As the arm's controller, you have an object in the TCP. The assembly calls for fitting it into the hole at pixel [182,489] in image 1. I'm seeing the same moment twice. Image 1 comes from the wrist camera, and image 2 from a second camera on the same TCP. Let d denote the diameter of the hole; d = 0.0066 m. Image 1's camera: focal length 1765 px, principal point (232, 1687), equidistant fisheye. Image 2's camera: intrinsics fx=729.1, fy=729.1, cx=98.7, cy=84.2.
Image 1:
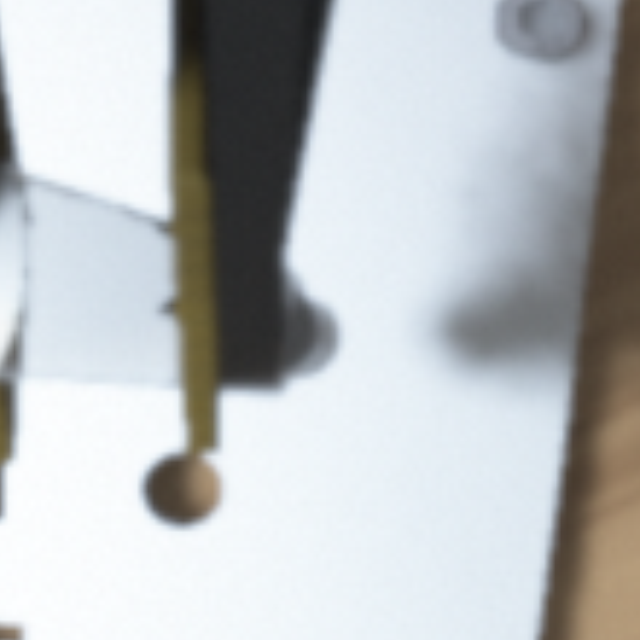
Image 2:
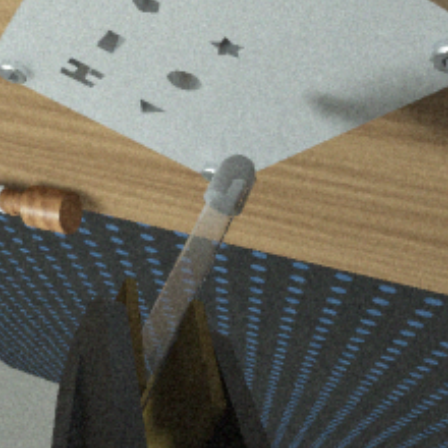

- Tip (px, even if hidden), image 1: (302, 338)
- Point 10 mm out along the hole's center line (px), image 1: (165, 500)
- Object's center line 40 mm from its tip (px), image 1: (88, 289)
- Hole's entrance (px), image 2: (184, 80)
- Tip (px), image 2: (242, 162)
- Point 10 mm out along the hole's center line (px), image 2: (169, 126)
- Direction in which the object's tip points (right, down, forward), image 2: [0.47, -0.70, 0.53]
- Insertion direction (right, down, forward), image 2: [0.32, -0.82, 0.46]
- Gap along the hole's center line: 16.7 mm
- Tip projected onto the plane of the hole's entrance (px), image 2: (265, 77)
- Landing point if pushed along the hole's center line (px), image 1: (315, 339)
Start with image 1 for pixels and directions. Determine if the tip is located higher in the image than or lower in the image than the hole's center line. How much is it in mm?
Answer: Higher, 12.5 mm
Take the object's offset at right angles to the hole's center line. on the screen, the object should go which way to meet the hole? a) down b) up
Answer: a
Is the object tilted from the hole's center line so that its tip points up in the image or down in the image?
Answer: Down
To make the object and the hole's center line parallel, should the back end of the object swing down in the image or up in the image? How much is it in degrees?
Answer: Down, 3°
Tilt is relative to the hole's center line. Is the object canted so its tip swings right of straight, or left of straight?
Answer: Right
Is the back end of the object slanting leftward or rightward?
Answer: It slants leftward.
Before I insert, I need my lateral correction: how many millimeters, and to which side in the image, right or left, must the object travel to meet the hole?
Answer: 10.1 mm, left
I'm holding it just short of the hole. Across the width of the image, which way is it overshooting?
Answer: To the right.
